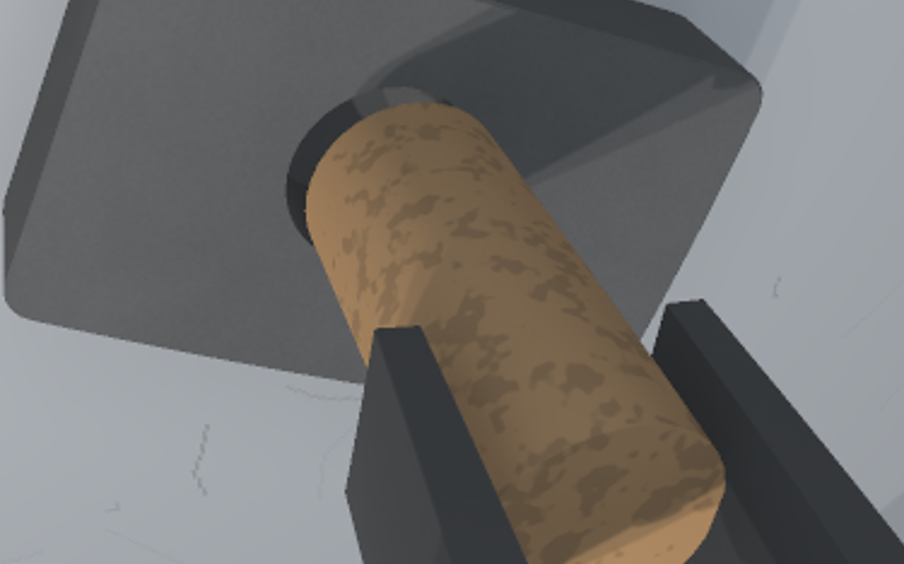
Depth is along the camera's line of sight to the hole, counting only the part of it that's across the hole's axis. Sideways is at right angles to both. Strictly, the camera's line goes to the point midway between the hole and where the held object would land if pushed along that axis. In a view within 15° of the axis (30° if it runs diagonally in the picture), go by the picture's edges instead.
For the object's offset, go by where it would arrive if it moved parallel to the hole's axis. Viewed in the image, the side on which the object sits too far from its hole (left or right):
Right
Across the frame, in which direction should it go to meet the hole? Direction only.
left
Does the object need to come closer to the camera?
No.
